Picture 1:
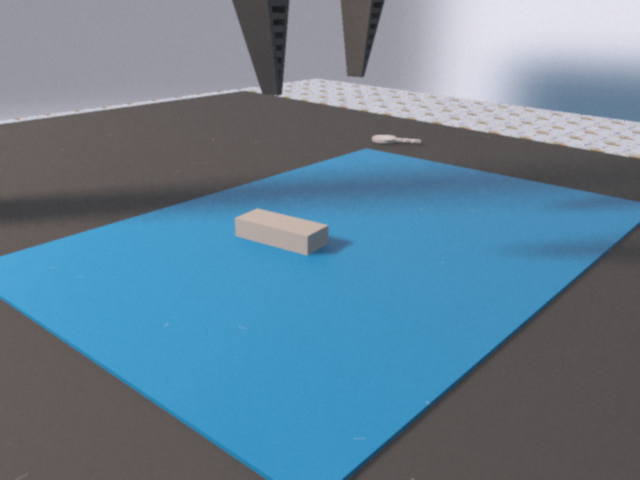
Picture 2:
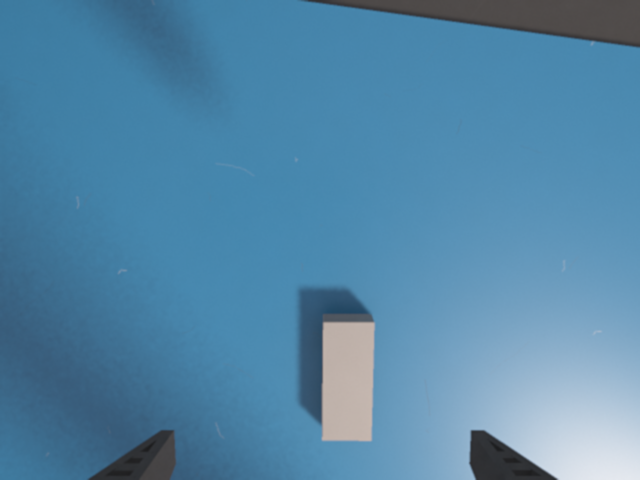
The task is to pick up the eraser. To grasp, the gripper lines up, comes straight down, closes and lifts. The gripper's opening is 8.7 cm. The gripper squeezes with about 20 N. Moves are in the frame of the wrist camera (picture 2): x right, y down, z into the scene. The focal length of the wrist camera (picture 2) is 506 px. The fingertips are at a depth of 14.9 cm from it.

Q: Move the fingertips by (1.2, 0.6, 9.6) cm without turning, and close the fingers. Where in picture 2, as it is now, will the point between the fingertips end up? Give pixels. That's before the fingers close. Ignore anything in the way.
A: (346, 377)

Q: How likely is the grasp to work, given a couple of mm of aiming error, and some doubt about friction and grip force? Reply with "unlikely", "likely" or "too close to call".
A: likely

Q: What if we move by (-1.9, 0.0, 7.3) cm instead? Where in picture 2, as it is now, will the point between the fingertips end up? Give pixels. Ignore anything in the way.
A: (279, 378)

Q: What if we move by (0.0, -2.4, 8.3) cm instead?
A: (321, 319)

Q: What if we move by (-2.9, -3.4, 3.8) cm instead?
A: (243, 313)
